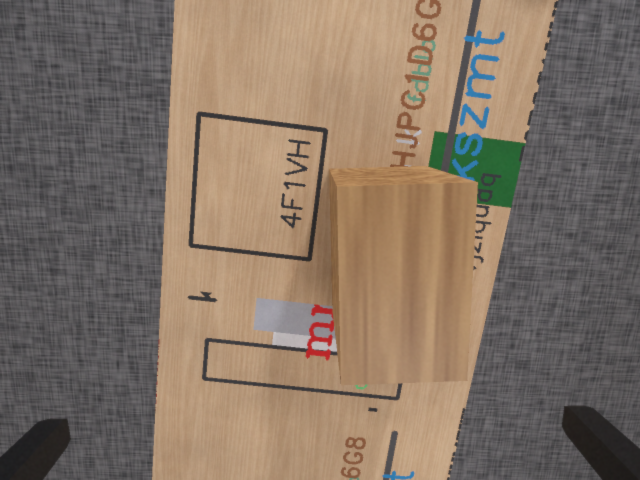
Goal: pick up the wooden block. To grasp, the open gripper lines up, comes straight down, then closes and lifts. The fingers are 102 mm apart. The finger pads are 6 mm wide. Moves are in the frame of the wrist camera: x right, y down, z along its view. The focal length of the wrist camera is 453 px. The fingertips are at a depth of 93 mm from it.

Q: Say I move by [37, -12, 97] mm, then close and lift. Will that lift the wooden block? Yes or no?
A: No
